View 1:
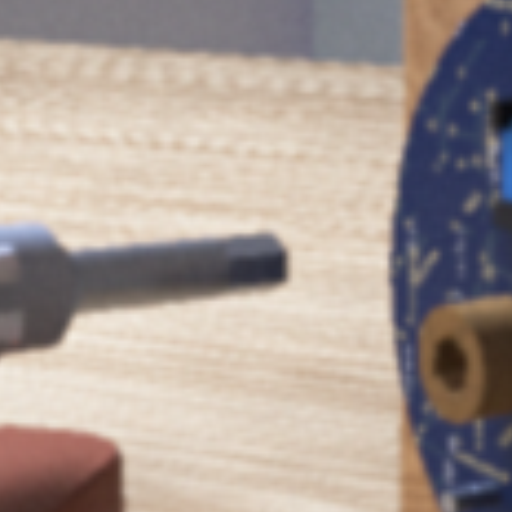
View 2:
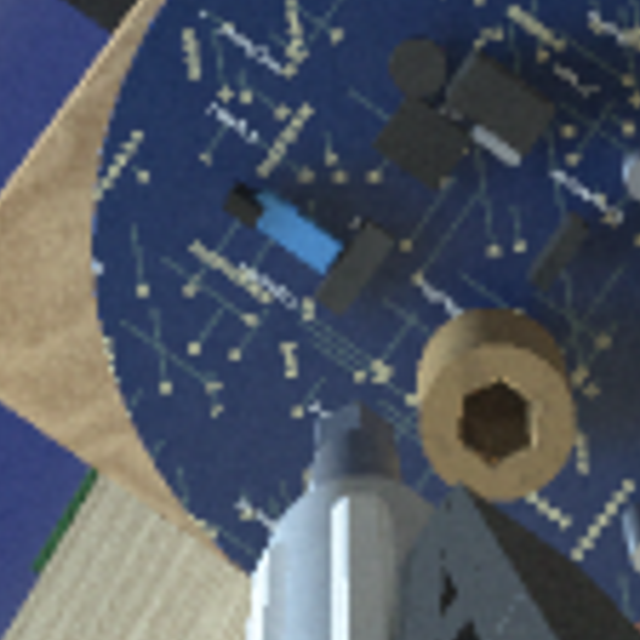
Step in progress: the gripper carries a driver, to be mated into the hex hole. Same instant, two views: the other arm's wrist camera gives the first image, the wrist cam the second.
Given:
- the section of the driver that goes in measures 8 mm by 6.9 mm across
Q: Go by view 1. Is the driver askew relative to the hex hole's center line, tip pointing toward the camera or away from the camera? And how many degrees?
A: away, 9°

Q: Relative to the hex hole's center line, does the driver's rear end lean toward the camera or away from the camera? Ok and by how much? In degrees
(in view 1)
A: toward, 9°

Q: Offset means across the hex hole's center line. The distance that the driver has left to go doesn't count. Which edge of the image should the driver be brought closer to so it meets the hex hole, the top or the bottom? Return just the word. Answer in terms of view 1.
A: bottom

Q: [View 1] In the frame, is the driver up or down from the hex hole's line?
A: It's up from the line in the frame.

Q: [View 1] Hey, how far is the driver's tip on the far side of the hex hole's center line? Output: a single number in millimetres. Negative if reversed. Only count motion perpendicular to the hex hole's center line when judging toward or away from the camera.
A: -4.9

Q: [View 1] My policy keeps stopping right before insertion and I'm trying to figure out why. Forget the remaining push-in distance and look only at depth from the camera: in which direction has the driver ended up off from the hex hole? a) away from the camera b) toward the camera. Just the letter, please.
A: b

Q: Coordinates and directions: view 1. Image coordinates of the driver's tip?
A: (275, 261)

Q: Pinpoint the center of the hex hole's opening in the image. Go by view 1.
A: (450, 365)

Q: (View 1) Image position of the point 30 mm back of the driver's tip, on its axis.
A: (76, 282)

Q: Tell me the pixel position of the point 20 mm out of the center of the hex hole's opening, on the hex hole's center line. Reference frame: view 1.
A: (326, 386)

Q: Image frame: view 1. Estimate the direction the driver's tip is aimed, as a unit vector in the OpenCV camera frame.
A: [0.77, -0.20, 0.61]

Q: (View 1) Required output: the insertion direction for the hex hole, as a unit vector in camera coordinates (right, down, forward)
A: [0.85, -0.21, 0.48]

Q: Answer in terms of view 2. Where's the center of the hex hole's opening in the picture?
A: (497, 423)

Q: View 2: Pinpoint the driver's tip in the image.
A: (354, 443)

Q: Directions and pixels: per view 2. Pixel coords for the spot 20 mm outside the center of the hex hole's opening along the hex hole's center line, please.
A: (510, 515)

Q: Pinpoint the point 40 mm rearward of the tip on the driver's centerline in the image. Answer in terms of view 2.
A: (362, 606)

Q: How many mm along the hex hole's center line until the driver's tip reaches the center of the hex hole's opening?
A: 27.2 mm

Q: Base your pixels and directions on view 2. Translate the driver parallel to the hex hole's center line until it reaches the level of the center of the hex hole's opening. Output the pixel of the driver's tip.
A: (356, 327)

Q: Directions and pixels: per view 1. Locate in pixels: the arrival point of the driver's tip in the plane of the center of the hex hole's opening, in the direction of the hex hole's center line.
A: (450, 237)
